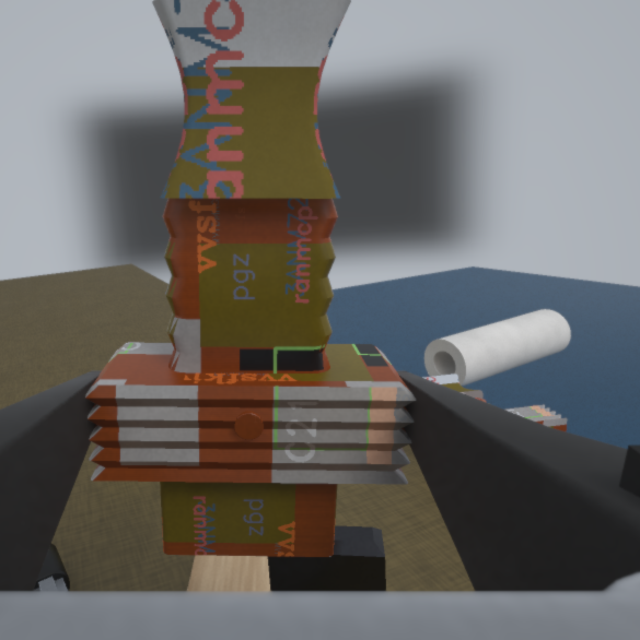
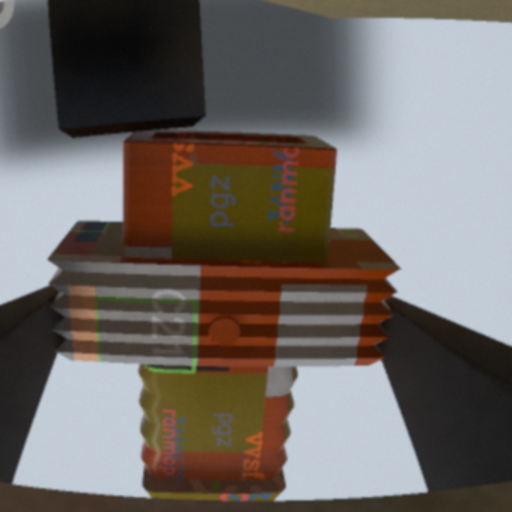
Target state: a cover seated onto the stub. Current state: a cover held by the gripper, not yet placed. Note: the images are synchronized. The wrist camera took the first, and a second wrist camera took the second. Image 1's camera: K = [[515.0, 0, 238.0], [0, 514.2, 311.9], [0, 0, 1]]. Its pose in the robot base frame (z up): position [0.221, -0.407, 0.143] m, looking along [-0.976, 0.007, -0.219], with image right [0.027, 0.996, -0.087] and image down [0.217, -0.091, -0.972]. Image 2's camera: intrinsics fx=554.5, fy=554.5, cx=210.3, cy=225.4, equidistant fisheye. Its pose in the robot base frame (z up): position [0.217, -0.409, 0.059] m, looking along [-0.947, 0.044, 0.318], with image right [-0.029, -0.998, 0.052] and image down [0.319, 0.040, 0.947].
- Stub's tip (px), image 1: (324, 532)
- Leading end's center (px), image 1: (248, 525)
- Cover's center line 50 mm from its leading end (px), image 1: (249, 299)
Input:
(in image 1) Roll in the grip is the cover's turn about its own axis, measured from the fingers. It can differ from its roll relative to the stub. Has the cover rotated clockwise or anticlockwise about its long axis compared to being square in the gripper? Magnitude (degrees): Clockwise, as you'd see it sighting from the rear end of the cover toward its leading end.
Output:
Clockwise, 1.1 degrees
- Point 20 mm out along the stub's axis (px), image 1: (319, 446)
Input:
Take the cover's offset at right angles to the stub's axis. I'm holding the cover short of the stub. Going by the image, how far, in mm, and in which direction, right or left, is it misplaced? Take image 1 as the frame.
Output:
16.2 mm, left
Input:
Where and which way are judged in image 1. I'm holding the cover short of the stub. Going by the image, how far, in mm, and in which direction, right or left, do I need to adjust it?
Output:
16.2 mm, right
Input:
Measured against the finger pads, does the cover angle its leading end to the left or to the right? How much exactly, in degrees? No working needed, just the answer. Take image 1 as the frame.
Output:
0.0 degrees
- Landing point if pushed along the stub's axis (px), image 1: (248, 534)
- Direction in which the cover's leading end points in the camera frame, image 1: [0.00, 0.96, 0.27]
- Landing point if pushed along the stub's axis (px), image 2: (228, 123)
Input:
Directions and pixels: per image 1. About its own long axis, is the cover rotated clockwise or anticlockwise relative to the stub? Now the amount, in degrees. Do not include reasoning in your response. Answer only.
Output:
Anticlockwise, 9.1 degrees
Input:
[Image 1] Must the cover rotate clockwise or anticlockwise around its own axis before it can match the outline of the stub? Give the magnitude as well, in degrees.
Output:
Clockwise, 9.1 degrees
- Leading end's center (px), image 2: (228, 137)
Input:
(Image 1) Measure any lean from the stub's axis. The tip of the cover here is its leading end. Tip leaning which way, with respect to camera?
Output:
Away from the camera.
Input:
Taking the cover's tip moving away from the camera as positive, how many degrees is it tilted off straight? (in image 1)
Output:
2.7°
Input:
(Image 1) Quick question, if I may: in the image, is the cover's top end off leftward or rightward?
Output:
It is off 5.1° rightward.
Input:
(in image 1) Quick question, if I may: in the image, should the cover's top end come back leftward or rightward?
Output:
It should come back 5.1° leftward.
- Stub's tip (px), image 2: (132, 130)
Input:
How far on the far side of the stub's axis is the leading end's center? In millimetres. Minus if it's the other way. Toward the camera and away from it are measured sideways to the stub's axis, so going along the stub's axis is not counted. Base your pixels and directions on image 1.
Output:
0.4
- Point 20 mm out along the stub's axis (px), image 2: (142, 241)
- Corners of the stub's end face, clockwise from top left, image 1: (279, 523), (372, 527), (374, 541), (276, 537)
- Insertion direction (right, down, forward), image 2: [-0.05, -0.95, -0.32]
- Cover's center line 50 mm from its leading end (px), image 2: (217, 392)
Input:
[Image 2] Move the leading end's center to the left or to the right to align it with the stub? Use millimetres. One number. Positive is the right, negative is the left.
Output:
-16.2
